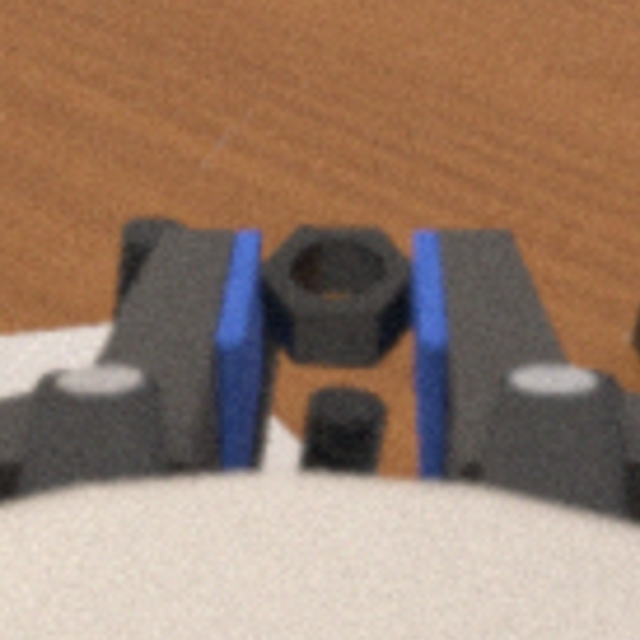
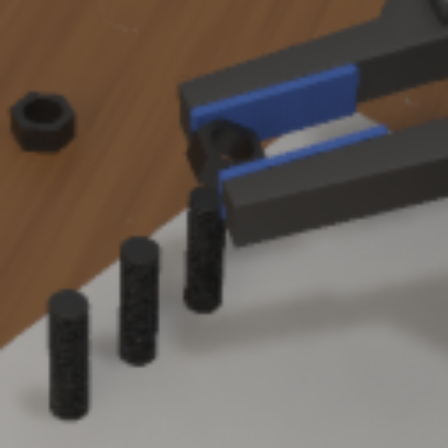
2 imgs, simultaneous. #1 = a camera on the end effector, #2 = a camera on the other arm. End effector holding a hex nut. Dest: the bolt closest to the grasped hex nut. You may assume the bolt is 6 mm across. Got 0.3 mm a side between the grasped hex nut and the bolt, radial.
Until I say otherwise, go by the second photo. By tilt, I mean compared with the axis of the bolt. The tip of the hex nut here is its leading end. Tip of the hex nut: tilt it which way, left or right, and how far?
17° to the right
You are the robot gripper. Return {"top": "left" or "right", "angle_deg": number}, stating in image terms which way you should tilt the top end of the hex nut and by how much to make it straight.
{"top": "left", "angle_deg": 17}
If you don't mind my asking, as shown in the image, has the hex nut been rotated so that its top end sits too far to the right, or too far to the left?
Its top end sits 17° too far to the right.
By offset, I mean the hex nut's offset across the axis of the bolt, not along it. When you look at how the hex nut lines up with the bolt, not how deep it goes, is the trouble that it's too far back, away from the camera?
No
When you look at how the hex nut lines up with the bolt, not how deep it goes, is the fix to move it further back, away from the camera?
Yes
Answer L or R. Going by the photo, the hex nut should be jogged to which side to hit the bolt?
L
